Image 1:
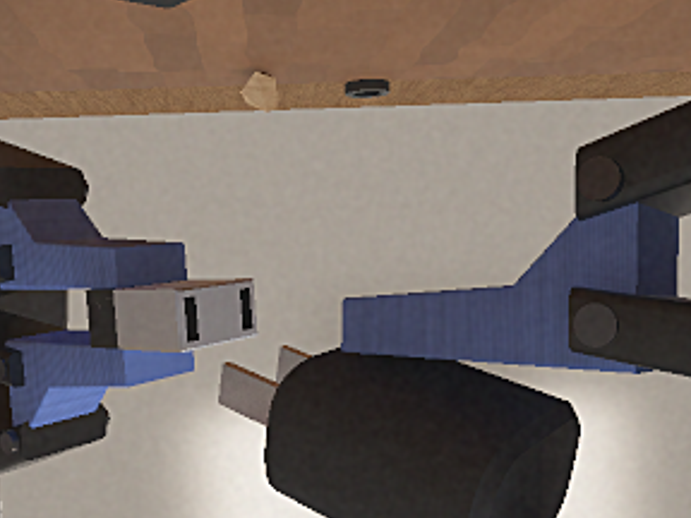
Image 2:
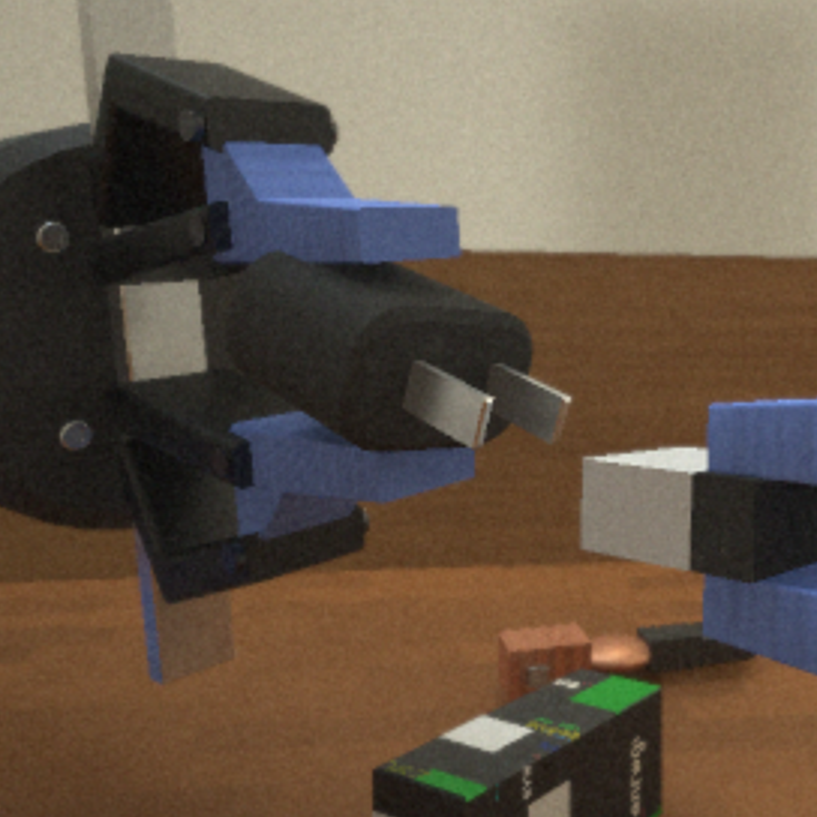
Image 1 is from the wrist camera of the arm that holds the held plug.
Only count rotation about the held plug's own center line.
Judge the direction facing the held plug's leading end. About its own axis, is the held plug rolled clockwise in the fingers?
yes
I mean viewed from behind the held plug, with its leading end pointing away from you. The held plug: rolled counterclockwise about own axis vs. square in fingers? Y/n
yes
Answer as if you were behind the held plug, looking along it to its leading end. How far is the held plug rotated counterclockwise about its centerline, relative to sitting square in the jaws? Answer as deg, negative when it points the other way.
9
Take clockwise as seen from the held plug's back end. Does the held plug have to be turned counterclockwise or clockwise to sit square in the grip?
clockwise
